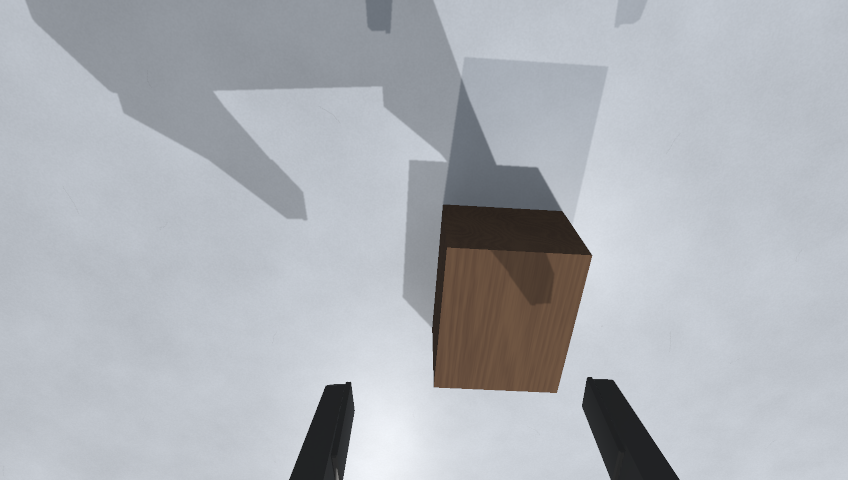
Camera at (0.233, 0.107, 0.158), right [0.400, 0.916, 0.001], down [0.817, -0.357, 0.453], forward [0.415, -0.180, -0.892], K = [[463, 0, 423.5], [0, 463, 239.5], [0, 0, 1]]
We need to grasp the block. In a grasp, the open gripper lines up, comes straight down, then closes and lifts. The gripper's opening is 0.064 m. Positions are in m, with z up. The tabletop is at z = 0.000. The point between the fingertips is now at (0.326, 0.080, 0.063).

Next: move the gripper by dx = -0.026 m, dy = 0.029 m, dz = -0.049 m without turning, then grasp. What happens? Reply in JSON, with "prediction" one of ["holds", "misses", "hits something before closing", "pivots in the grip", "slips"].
{"prediction": "slips"}
